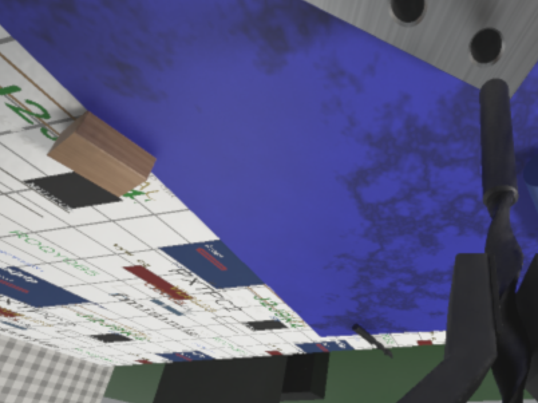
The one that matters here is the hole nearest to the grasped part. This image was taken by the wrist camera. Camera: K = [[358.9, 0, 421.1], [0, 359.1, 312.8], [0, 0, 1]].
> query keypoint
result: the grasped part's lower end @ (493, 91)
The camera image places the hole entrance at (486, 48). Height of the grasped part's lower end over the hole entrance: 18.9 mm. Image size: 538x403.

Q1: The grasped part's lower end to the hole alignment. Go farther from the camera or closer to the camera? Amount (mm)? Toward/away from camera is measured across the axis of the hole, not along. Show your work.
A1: Leading end at (493, 91), hole at (486, 48)
Gap along the axis ≈ 18.9 mm
Pushed straight in, it lands at (488, 52)
Its miss has a component of 4.1 px farther from the camera
Scale that way ≈ 3.49 px/mm
Offset = 4.1 / 3.49 = 1.2 mm
Answer: closer, 1.2 mm
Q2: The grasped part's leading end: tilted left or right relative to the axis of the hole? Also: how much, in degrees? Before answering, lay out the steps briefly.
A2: Leading end at (493, 91)
50 mm back along its center line: (502, 234)
If it were straight, that would be at (513, 234)
The difference has a component of 11.2 px left
At about 4.71 px/mm, that's 11.2 / 4.71 = 2.4 mm
Its tail end leans asin(2.4 / 50) = 3° that way, so its leading end points right
Answer: right, 3 degrees
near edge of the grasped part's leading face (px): (492, 79)
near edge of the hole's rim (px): (483, 31)
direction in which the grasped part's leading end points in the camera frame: [0.05, -0.90, 0.43]
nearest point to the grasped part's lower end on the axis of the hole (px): (491, 87)
